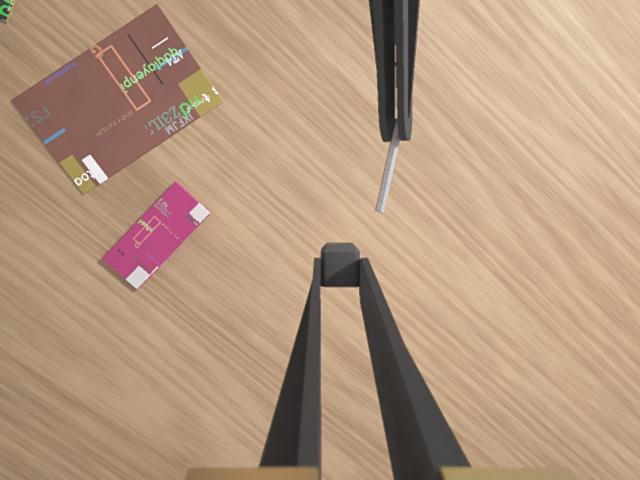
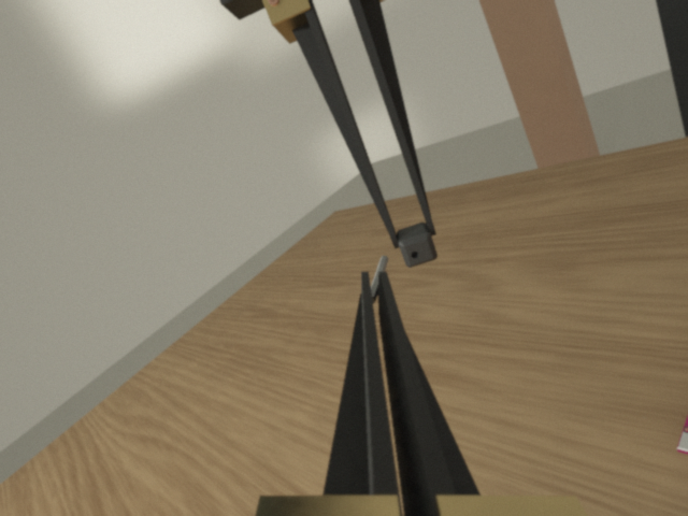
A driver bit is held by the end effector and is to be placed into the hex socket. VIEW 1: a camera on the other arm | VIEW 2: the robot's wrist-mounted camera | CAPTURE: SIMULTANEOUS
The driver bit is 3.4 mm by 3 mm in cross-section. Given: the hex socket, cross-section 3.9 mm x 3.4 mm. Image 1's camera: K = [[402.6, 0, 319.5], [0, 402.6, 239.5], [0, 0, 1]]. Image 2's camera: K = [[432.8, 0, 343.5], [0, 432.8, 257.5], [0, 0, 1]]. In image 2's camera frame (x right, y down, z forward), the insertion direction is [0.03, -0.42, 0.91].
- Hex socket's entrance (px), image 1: (345, 243)
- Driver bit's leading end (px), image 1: (379, 211)
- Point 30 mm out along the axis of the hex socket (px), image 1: (345, 167)
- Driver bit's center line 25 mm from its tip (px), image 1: (394, 144)
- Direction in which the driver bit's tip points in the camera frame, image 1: [-0.20, 0.97, 0.14]
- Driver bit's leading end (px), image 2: (384, 258)
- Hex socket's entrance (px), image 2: (414, 254)
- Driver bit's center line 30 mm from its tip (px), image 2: (373, 294)
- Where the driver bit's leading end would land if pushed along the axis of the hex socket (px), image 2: (383, 246)
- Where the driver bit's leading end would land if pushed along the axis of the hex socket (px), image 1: (378, 246)
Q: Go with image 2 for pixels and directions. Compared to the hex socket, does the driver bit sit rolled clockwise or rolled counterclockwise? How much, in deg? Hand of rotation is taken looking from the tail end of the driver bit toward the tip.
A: Can't tell exactly from this view: somewhere between 50 deg clockwise and 13 deg clockwise. I'd look again from closer, or from another side.
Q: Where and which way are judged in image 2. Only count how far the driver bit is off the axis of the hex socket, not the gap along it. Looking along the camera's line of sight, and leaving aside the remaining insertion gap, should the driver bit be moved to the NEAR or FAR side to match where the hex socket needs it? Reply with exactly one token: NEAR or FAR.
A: FAR
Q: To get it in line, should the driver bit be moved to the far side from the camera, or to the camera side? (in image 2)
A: To the far side from the camera, 7.4 mm.
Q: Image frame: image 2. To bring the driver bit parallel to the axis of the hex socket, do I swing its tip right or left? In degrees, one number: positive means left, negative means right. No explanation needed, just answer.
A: +11
